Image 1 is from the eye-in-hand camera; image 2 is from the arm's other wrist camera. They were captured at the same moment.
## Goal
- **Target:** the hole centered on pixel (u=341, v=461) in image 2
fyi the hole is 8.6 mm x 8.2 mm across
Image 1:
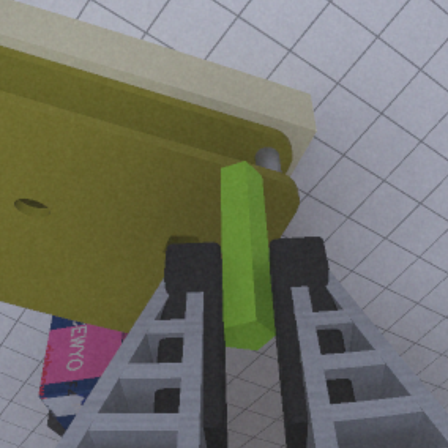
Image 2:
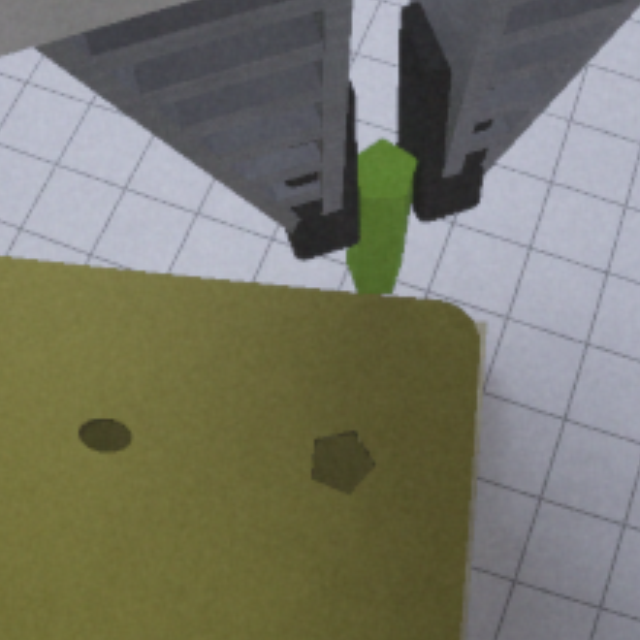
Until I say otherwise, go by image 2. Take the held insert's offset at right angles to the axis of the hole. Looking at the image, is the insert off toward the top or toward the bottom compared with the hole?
It's off toward the top of the image.
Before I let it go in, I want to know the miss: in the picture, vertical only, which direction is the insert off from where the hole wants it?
Up
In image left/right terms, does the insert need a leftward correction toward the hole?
Yes
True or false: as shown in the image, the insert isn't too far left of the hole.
True
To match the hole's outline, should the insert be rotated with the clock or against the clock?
with
